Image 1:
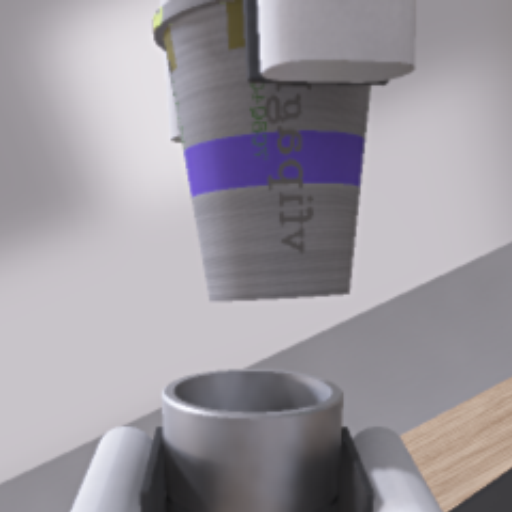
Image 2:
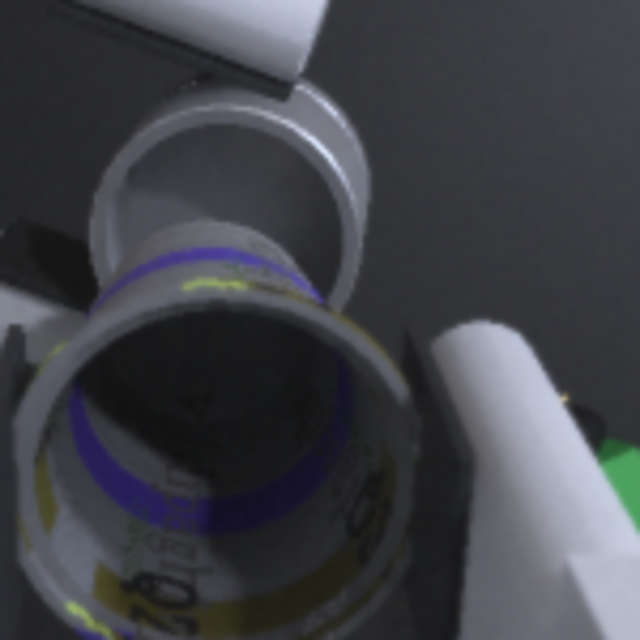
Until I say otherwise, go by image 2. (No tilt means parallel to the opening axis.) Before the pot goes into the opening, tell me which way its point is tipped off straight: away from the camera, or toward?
Away
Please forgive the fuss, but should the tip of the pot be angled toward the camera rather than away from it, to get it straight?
Yes
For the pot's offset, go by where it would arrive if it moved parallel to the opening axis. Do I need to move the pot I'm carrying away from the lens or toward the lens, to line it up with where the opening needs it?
I need to move it toward the lens.
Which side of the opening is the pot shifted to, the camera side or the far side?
The far side, 4.2 mm.
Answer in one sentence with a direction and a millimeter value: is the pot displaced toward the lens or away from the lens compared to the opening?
It is displaced 4.2 mm away from the lens.
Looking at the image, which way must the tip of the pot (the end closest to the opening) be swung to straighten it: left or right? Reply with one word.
right
